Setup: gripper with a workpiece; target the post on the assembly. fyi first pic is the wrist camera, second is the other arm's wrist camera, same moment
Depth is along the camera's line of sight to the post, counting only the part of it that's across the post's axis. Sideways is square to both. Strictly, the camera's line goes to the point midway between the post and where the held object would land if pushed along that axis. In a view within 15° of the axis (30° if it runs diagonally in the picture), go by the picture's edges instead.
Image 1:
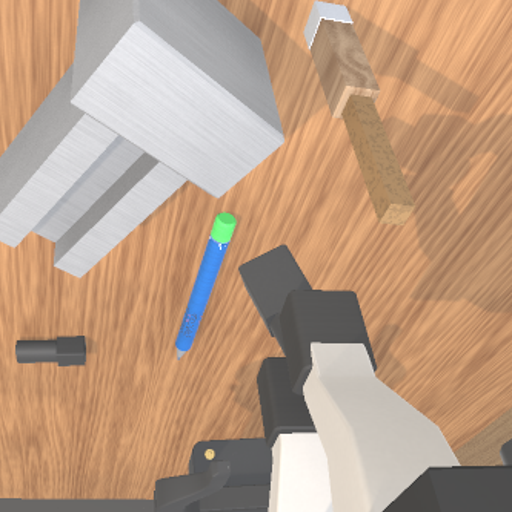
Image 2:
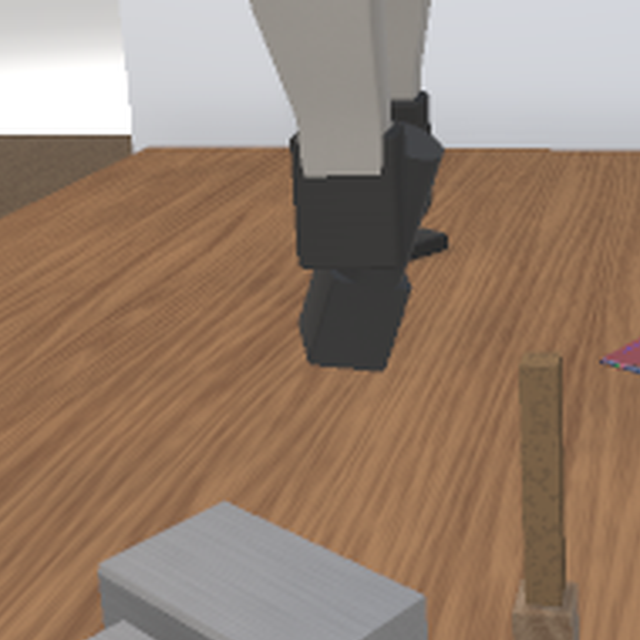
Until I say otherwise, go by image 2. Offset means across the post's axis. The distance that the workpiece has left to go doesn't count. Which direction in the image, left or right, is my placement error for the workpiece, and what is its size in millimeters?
Left, 31 mm
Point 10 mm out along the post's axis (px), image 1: x=408, y=246
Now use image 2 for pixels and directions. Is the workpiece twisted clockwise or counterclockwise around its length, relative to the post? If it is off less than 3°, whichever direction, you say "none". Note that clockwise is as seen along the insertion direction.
Counterclockwise
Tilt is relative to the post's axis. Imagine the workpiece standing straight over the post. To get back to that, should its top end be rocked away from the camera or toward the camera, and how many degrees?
Away from the camera, 8 degrees.
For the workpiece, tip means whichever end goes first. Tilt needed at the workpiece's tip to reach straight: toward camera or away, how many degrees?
Toward, 8°
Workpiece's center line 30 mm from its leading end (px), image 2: x=394, y=172
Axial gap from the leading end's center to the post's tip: 7 mm
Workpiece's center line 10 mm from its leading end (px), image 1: x=283, y=300
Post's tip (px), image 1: x=397, y=214
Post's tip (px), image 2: x=540, y=359
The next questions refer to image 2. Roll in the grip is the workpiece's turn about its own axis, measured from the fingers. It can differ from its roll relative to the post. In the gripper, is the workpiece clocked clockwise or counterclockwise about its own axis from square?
Counterclockwise
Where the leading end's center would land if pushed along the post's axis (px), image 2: x=343, y=388
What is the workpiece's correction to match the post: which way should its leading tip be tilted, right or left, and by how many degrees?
Right, 19 degrees
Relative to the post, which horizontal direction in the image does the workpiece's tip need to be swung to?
Right
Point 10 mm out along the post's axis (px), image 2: x=539, y=300
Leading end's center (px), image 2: x=340, y=348
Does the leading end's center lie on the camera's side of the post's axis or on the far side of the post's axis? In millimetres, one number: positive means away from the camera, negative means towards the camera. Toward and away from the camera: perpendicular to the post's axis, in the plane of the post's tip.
-7
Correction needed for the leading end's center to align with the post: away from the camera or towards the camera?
Away
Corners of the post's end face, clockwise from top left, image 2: x=524, y=351, x=561, y=352, x=556, y=367, x=518, y=366
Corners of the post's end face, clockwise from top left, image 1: x=390, y=203, x=415, y=206, x=403, y=225, x=379, y=223
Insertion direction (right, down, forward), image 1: [-0.06, -0.81, 0.59]
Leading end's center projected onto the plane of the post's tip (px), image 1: x=261, y=245
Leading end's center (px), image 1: x=264, y=266
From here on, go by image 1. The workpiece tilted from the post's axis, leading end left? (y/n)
Yes
